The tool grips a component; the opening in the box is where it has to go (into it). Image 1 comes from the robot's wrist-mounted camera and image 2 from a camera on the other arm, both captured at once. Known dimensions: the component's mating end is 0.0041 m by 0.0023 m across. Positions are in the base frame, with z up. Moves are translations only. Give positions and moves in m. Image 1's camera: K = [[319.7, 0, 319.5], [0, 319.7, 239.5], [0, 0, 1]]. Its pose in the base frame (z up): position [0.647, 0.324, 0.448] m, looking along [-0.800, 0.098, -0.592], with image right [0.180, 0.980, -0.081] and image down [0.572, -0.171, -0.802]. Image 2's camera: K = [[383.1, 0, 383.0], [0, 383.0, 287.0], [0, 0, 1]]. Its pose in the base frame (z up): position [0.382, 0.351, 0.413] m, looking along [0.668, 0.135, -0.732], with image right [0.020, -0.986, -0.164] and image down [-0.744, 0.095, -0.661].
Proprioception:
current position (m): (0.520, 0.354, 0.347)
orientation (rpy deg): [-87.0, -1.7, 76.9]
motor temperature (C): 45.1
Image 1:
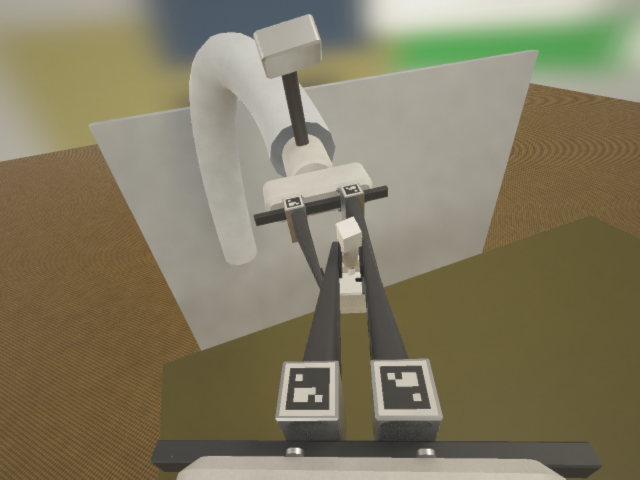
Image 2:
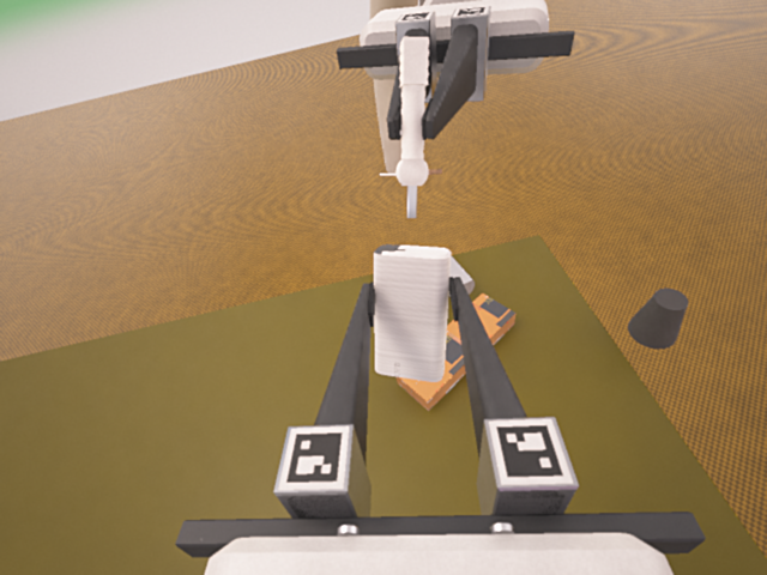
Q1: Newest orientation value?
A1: [-87.0, -1.7, 76.9]
